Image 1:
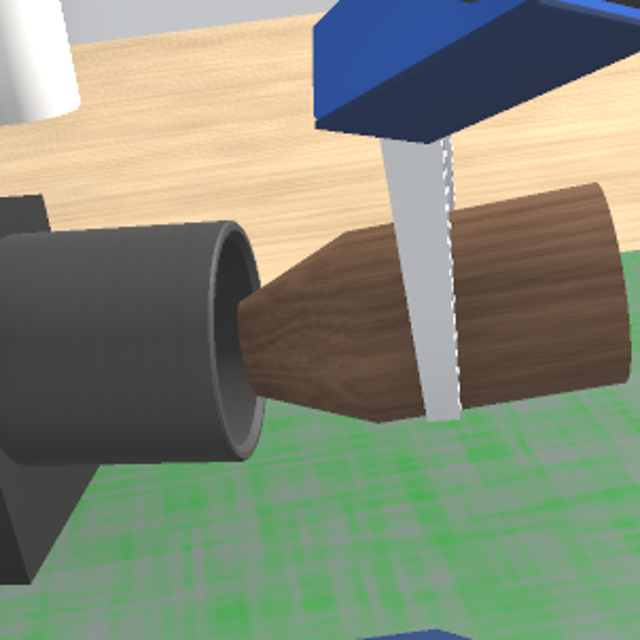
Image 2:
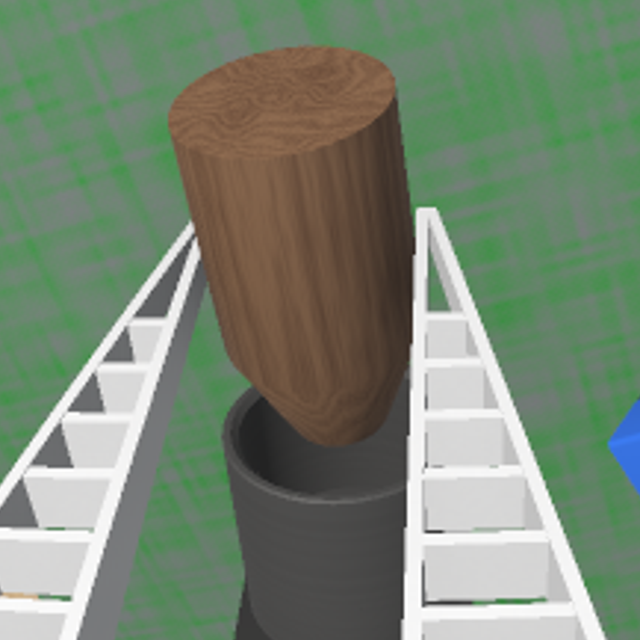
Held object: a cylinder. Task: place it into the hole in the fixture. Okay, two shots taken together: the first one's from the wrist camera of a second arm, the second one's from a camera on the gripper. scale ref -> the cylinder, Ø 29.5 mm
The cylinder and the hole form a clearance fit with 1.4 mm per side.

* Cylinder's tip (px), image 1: [251, 348]
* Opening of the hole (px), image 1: [242, 341]
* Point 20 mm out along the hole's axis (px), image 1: [371, 336]
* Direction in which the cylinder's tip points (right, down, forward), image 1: [-0.97, 0.16, 0.17]
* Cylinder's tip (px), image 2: [341, 411]
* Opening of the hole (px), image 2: [341, 422]
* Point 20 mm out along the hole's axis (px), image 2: [331, 311]
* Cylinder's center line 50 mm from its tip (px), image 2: [286, 127]
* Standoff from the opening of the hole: 1.2 mm
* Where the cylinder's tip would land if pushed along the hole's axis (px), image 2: [341, 417]
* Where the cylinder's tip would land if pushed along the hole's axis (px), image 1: [243, 349]

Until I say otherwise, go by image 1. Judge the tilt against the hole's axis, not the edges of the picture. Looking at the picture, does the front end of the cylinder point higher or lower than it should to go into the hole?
lower

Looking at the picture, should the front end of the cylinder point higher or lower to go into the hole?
higher
